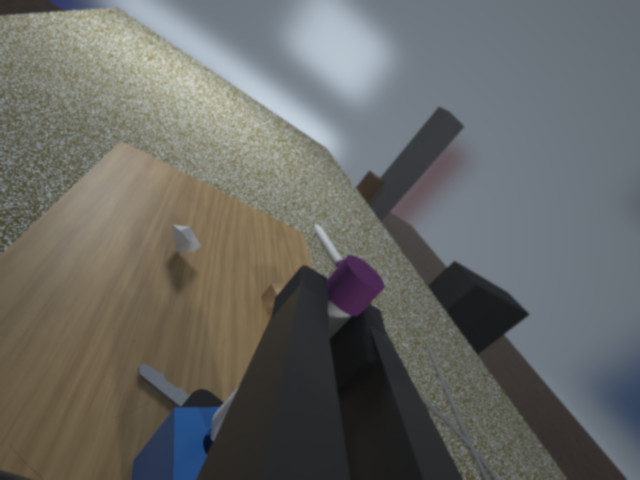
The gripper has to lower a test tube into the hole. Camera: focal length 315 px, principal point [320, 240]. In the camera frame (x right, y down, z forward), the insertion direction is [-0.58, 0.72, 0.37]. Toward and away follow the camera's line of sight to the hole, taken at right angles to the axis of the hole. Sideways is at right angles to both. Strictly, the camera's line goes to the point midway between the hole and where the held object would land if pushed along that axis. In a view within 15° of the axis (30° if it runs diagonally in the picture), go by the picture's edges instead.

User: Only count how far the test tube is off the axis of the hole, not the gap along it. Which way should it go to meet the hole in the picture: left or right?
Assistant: Right
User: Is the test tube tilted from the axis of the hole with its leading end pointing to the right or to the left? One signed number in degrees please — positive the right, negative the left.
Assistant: 0
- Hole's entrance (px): [218, 443]
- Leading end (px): [214, 436]
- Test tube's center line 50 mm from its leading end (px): [281, 363]
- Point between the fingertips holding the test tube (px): [328, 304]
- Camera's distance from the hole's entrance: 15.4 cm
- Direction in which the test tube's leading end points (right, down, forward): [-0.58, 0.73, 0.37]
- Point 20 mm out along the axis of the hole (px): [243, 417]
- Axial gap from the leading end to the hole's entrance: 0.2 mm
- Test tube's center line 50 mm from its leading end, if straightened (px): [281, 363]
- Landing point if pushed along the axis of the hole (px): [213, 436]
